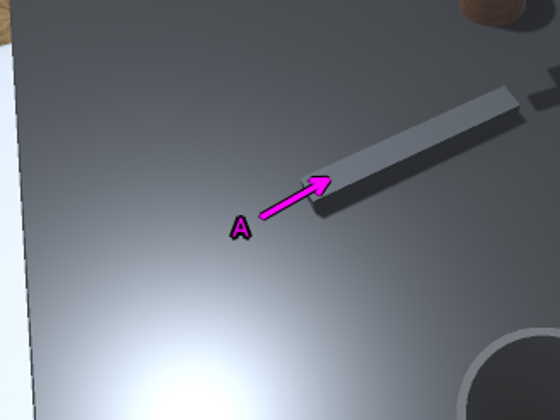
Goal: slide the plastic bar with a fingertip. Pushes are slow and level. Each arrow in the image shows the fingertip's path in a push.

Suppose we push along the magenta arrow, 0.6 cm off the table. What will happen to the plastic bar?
It slides along with almost no turn.
